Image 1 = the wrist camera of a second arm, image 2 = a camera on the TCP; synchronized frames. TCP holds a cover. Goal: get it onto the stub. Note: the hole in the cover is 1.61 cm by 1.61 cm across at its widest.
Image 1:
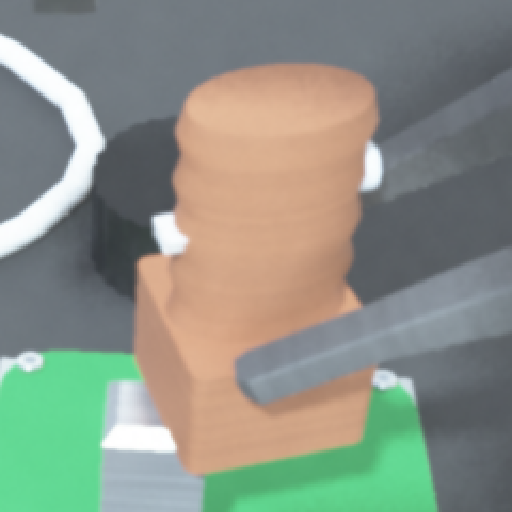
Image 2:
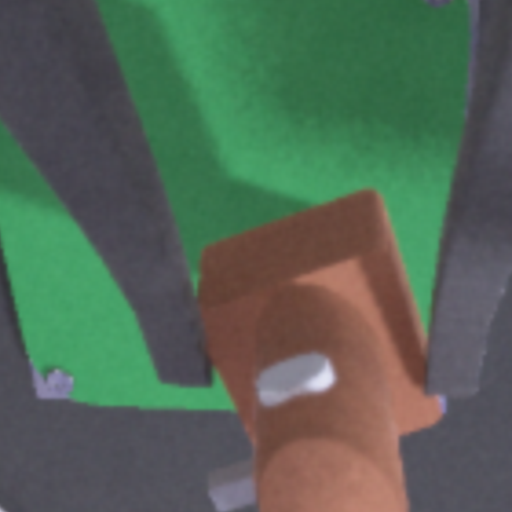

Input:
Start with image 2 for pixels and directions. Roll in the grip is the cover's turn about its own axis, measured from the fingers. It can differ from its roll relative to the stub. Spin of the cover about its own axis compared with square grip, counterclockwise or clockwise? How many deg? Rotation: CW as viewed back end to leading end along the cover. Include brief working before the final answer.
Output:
Across its leading end, its midline runs from (234,331) to (406,272)
Square in the fingers, that would run from (226,303) to (409,301)
So it's rolled about 19° counterclockwise
Answer: 19° counterclockwise

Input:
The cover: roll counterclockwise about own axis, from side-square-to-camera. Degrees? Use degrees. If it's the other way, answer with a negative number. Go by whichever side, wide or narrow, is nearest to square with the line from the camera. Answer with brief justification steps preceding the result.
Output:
Across its leading end, its midline runs from (234,331) to (406,272)
Square to the camera, that would run from (227,307) to (410,297)
So it's rolled about 16° counterclockwise
Answer: 16

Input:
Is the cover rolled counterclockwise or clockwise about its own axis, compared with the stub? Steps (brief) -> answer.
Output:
Across its leading end, its midline runs from (234,331) to (406,272)
Matched to the stub, that would run from (226,303) to (409,301)
So it's rolled about 19° counterclockwise
Answer: counterclockwise

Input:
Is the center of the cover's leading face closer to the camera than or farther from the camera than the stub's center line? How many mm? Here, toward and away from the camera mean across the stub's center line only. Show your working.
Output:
Image 2: leading end at (318,302), stub at (327,374)
Image 1: leading end at (243,396), stub at (156,405)
Let g be the gap along the axis, d the offset away from image 2's camera, and s the offset to the right in image 2
s ≈ -2.5 mm
In image 2 it looks -9.8 mm out along the axis: 0.52 g + 0.86 d + 0.01 s = -9.8
In image 1 it looks 2.1 mm out along the axis: 0.78 g + 0.07 d - 0.63 s = 2.1
Solving: g = 1.8 mm, d = -12.4 mm
Answer: 12.4 mm closer
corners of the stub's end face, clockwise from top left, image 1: (120,380), (193,384), (193,431), (117,427)
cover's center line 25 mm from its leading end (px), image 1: (260,263)
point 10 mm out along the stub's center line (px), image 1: (159,351)
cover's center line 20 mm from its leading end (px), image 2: (324,377)
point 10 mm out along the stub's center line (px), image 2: (323,410)
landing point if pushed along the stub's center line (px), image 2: (319,296)
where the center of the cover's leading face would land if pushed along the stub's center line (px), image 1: (242,405)

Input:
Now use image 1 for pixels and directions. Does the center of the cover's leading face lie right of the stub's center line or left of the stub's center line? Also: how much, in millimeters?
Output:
12.6 mm right

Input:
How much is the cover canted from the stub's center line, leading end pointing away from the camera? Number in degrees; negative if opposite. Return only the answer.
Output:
6
